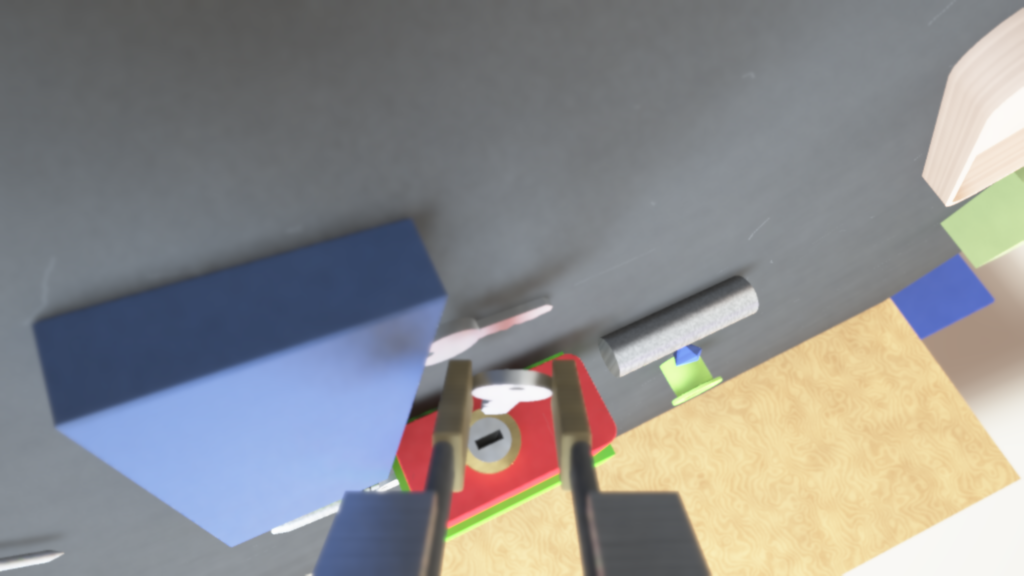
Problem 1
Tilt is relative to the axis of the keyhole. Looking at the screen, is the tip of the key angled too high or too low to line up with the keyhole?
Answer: Too high
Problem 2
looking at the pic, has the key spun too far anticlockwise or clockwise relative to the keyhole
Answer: clockwise
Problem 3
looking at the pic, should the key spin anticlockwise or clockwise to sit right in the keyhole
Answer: anticlockwise
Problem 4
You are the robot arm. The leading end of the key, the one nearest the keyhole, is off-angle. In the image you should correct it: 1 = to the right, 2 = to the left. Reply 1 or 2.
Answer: 1
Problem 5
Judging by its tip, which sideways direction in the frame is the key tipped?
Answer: Left
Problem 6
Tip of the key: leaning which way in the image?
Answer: Left
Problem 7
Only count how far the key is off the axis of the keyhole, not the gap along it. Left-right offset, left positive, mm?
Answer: 1.8 mm
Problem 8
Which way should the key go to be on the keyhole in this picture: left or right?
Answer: right
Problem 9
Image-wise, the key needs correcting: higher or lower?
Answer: Lower
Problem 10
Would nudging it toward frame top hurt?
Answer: Yes
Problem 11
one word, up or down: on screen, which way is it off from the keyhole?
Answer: up
